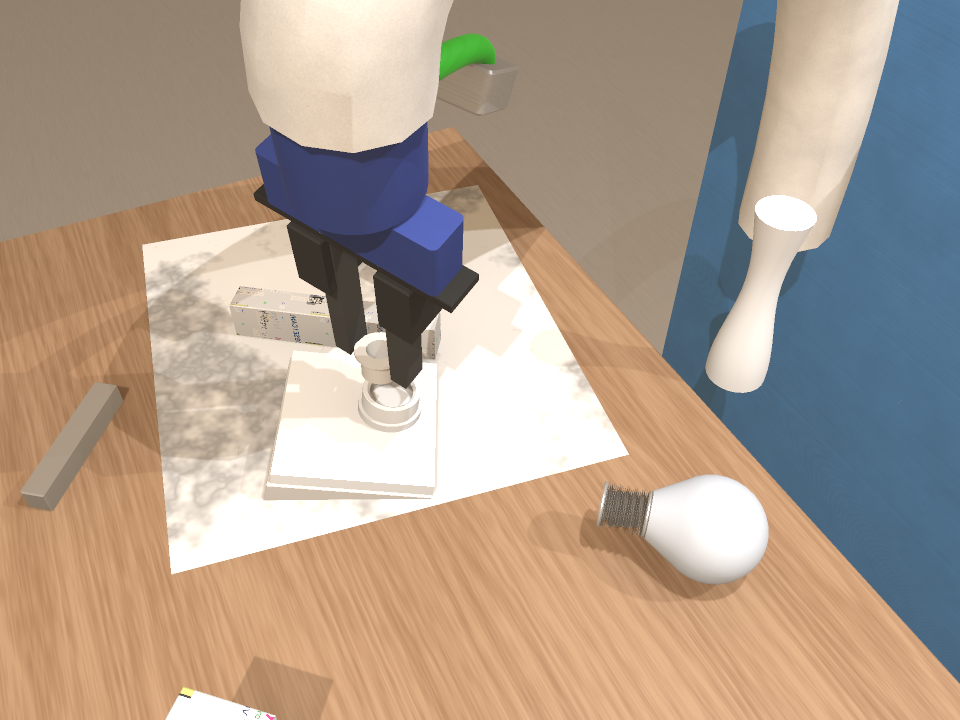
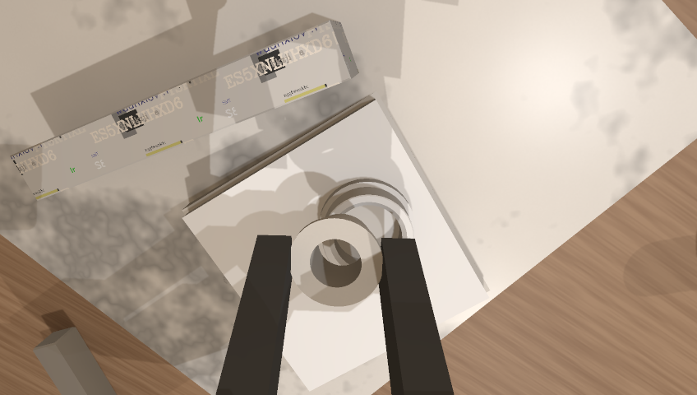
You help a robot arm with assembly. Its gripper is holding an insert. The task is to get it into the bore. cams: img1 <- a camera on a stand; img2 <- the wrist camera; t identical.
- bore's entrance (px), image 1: (391, 388)
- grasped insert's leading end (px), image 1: (380, 371)
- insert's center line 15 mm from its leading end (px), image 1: (380, 352)
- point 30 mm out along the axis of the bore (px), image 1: (396, 353)
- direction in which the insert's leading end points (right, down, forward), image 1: [-0.07, 0.73, 0.68]
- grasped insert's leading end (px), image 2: (341, 243)
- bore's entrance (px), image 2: (368, 239)
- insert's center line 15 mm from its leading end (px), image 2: (336, 260)
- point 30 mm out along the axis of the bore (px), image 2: (372, 273)
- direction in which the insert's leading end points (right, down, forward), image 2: [0.09, -0.26, 0.96]
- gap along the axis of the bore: 7.9 mm
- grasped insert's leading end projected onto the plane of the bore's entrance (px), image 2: (341, 236)
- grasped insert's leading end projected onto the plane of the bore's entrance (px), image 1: (379, 380)

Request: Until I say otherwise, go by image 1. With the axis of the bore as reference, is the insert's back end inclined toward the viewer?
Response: no

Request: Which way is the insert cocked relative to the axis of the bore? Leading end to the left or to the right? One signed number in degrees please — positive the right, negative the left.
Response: 5

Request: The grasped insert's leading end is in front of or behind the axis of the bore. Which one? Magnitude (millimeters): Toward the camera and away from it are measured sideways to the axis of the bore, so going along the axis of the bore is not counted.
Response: behind, 6.0 mm

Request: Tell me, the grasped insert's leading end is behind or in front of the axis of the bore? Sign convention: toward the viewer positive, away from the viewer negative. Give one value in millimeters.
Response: -6.0

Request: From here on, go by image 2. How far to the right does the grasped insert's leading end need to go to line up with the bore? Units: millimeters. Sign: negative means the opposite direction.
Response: 9.8

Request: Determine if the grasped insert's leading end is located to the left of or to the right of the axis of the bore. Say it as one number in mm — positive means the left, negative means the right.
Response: 9.8
